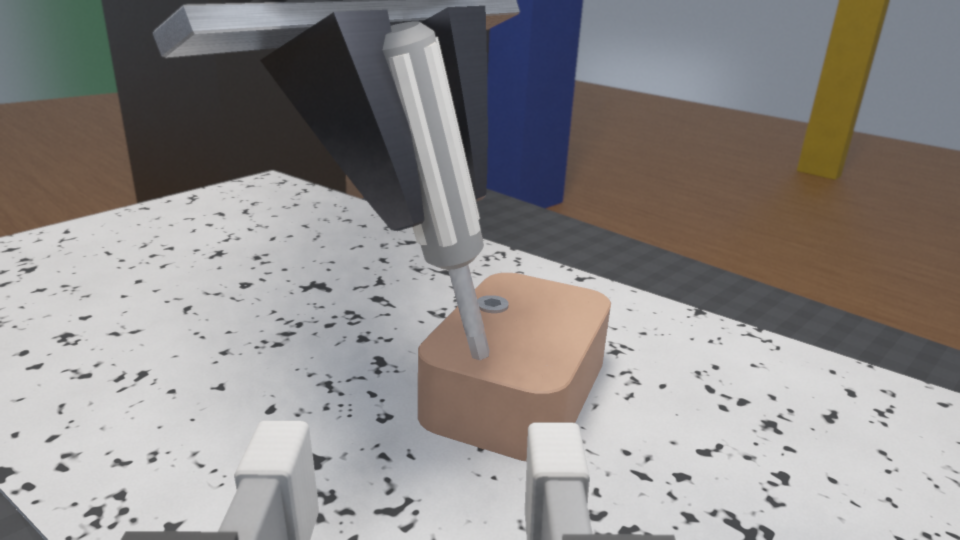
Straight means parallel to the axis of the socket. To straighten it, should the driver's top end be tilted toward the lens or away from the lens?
Away from the lens, 5 degrees.
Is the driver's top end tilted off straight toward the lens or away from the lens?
Toward the lens, 5 degrees.
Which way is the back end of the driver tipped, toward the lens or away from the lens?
Toward the lens
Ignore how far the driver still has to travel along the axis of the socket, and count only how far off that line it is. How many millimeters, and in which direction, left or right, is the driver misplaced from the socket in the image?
3.0 mm, left
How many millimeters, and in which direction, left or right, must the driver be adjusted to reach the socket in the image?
3.0 mm, right
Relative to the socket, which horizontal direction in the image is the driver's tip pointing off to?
Right
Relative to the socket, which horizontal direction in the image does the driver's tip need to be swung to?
Left
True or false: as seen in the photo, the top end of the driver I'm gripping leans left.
True
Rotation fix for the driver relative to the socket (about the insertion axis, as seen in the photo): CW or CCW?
CCW
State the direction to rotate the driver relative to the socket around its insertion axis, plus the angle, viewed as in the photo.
counterclockwise, 14°
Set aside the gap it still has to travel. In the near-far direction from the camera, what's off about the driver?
It's too near the camera.
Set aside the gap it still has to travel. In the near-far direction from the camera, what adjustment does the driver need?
Move it farther from the camera.
